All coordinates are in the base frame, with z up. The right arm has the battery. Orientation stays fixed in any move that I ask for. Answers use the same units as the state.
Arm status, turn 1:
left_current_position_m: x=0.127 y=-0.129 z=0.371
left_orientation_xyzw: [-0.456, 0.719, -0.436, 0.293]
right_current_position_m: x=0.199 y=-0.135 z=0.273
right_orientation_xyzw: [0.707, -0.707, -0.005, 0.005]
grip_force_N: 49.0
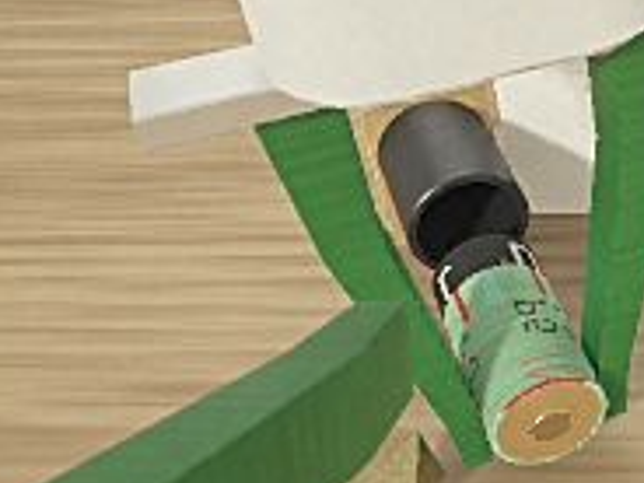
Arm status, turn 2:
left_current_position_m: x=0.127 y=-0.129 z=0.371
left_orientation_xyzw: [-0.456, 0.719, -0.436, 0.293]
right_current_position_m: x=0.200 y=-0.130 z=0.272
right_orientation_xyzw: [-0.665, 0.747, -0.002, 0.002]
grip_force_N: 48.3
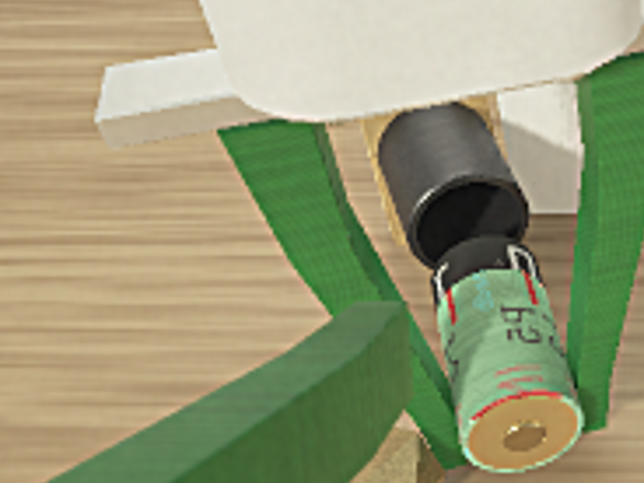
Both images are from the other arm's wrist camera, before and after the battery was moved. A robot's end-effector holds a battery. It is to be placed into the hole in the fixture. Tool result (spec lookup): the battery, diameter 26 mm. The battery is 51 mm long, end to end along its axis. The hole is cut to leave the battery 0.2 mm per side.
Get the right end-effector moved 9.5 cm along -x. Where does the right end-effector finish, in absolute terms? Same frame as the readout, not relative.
x=0.105 y=-0.130 z=0.272
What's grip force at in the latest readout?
48.3 N
